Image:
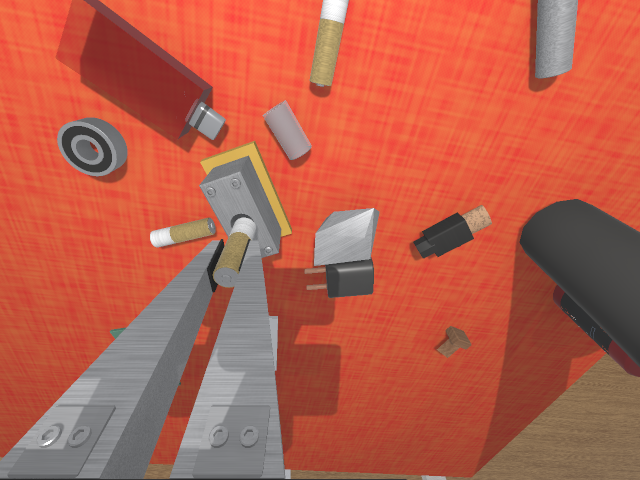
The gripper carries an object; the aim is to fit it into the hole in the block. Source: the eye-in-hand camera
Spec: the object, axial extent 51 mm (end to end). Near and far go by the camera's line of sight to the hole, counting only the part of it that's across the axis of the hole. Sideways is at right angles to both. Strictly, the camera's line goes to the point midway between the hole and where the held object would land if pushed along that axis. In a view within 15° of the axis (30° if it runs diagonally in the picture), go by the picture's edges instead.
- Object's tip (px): (245, 226)
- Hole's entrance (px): (242, 224)
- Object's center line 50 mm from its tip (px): (226, 277)
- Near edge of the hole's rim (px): (245, 214)
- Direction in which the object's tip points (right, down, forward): [0.00, -0.55, 0.84]
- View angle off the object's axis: 33°
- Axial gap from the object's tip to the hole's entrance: 7.3 mm
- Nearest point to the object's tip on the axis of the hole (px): (240, 229)
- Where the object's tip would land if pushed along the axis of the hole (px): (247, 221)
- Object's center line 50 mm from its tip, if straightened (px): (229, 275)
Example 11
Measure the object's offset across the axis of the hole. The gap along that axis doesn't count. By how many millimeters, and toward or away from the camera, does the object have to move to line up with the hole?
3.3 mm away from the camera.
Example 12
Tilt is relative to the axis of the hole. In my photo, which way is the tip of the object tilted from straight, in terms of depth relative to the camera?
Toward the camera
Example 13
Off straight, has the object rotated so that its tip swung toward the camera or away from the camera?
Toward the camera
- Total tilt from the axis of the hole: 2°
